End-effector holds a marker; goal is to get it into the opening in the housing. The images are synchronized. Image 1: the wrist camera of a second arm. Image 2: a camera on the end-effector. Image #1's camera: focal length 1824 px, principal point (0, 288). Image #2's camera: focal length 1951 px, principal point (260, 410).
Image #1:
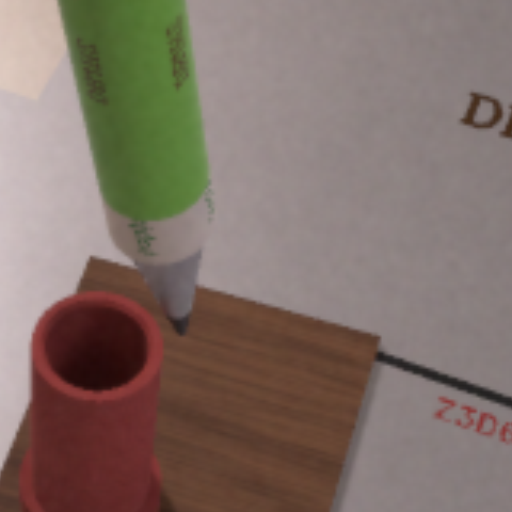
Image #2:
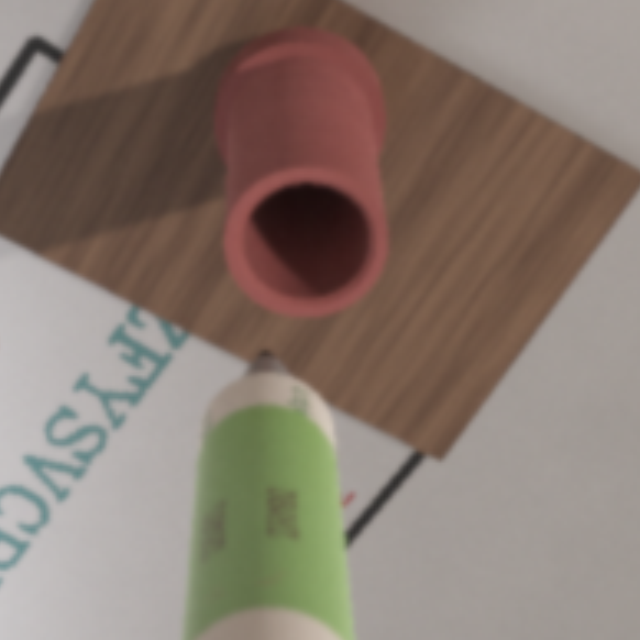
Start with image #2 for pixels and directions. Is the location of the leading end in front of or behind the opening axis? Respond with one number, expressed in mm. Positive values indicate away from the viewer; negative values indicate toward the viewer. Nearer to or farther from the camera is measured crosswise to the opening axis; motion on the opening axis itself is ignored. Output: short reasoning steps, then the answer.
Image #2: leading end at (265, 355), opening at (306, 243)
Image #1: leading end at (181, 331), opening at (97, 344)
Let g be the gap along the axis, d the offset away from image #2's camera, and s the offset to the right in image #2
s ≈ -5.3 mm
In image #2 it looks 13.1 mm out along the axis: 0.41 g + 0.91 d + 0.02 s = 13.1
In image #1 it looks 2.5 mm out along the axis: 0.56 g + 0.23 d + 0.79 s = 2.5
Solving: g = 7.3 mm, d = 11.2 mm
Answer: +11.2
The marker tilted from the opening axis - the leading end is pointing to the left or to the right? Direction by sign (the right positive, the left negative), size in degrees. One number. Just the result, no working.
0
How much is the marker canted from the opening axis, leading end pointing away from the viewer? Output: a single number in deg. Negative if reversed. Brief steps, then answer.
Leading end at (265, 355)
50 mm back along its center line: (267, 516)
If it were straight, that would be at (267, 591)
The difference has a component of 70.8 px toward the viewer
At about 8.57 px/mm, that's 70.8 / 8.57 = 8.3 mm
Its back end leans asin(8.3 / 50) = 10° that way, so its leading end points away from the viewer
Answer: +10
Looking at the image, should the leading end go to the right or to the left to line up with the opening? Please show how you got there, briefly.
Leading end at (265, 355), opening at (306, 243)
Gap along the axis ≈ 7.4 mm
Pushed straight in, it lands at (265, 327)
Its miss has a component of 43.2 px to the left
Scale that way ≈ 8.15 px/mm
Offset = 43.2 / 8.15 = 5.3 mm
Answer: Right
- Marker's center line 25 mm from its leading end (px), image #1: (163, 232)
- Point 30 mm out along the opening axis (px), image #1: (103, 221)
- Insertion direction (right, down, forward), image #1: [0.02, 0.59, 0.81]
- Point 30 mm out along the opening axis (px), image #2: (312, 359)
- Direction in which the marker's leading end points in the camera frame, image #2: [0.00, -0.34, 0.94]
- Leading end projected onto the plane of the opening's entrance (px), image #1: (178, 360)
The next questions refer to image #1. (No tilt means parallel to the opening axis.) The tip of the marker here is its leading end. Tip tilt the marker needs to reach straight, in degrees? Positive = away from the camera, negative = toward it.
-3°
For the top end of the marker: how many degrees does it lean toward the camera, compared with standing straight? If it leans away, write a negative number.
+3°
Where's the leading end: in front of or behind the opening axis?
In front
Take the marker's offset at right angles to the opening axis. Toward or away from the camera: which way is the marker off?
Toward the camera
